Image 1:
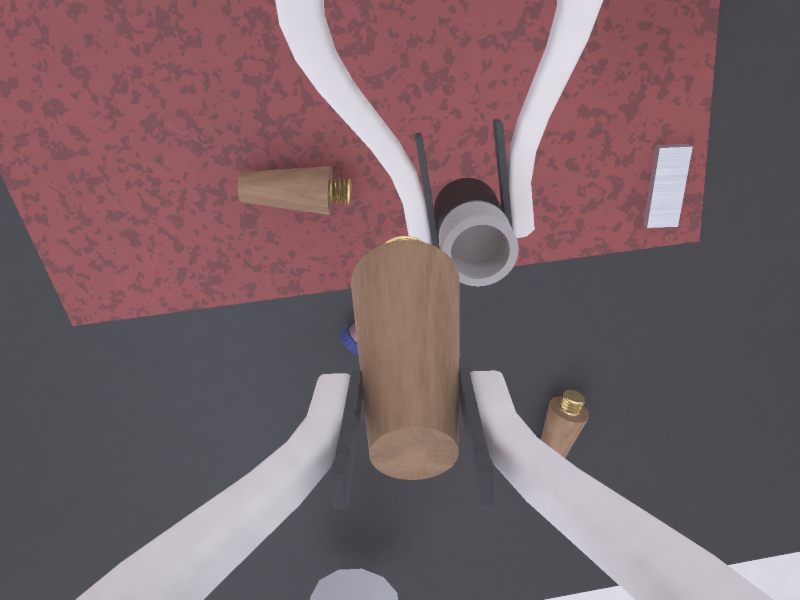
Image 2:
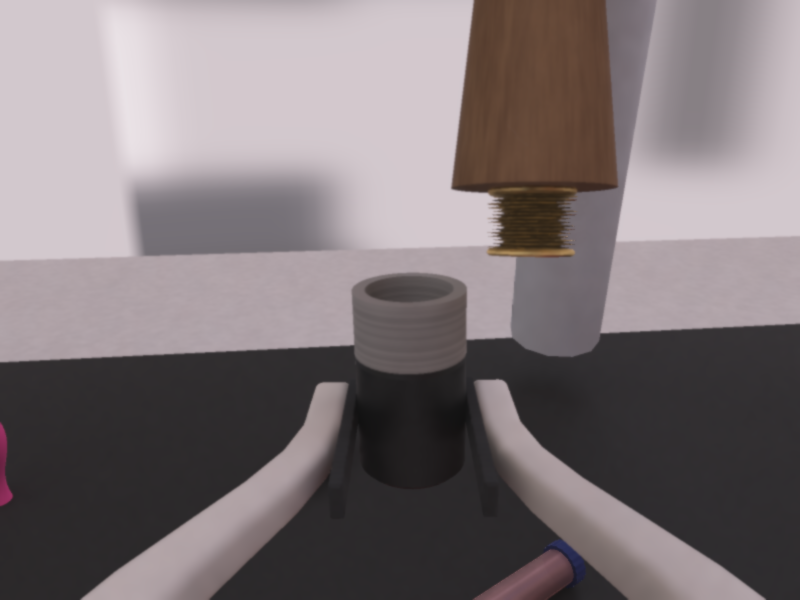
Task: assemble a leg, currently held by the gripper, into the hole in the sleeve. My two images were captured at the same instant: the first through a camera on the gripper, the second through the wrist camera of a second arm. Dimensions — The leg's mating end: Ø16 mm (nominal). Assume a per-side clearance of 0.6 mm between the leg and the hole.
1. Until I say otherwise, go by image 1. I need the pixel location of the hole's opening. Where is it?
(480, 252)
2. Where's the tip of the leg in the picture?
(404, 257)
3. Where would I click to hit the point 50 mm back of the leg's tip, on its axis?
(411, 396)
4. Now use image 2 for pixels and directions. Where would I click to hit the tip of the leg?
(530, 255)
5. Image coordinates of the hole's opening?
(409, 288)
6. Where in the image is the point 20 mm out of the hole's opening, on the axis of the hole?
(407, 183)
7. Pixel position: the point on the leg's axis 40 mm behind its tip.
(536, 23)
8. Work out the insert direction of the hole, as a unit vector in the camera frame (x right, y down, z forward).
[0.03, 0.95, 0.30]
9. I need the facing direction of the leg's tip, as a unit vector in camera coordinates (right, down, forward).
[-0.01, 1.00, 0.10]
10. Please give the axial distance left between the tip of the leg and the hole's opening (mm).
7.4 mm
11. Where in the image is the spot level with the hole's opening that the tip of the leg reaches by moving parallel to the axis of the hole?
(528, 294)
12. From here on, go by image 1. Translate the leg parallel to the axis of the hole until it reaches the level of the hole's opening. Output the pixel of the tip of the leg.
(403, 247)
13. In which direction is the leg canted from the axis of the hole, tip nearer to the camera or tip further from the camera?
nearer
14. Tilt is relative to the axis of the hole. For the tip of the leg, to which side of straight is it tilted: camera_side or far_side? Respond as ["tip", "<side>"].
["tip", "camera_side"]
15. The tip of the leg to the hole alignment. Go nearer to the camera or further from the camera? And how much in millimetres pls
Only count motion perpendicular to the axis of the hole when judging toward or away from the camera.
further, 6.5 mm
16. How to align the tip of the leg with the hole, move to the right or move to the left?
right
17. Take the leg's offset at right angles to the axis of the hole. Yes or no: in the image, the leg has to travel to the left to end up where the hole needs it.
No
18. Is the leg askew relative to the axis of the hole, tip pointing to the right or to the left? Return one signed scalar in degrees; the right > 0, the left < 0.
+2
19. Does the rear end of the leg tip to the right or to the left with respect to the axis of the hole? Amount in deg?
left, 2°
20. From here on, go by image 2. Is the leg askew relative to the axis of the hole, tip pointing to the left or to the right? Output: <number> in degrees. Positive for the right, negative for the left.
0
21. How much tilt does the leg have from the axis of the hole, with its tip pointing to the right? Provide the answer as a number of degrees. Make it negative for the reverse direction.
0
